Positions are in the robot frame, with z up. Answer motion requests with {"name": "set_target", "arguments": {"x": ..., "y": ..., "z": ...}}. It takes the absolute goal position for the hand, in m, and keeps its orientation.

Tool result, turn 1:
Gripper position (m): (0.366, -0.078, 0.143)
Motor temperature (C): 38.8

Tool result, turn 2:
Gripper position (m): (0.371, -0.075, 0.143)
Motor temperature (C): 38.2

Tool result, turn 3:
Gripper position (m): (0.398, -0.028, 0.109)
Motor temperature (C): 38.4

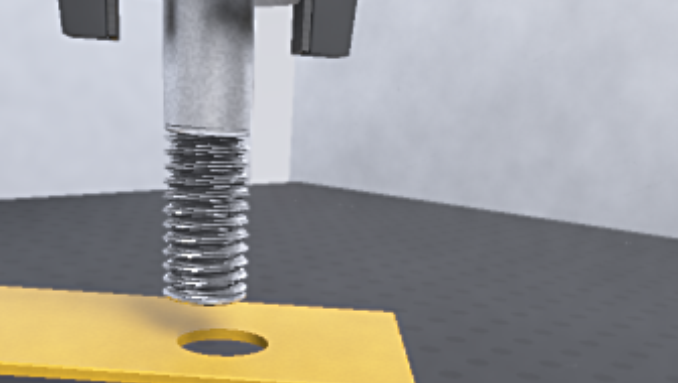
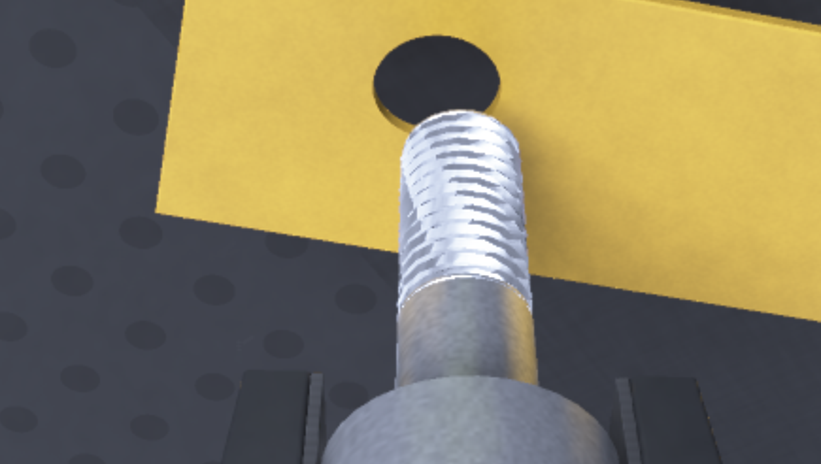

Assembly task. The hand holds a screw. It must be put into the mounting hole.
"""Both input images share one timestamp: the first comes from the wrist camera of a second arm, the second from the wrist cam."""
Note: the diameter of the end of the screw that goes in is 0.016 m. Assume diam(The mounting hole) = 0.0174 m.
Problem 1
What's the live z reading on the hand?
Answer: 0.109
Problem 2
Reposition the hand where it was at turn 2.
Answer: {"name": "set_target", "arguments": {"x": 0.371, "y": -0.075, "z": 0.143}}
